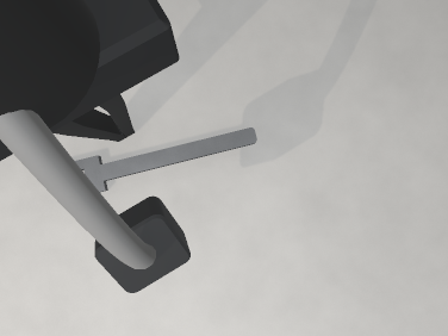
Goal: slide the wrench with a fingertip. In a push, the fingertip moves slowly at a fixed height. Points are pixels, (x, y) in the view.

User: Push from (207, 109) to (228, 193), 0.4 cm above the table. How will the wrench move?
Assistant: It slides, and turns clockwise by about 35° (seen from above).

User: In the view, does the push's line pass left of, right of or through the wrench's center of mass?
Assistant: Right of it

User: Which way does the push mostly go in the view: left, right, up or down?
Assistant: down
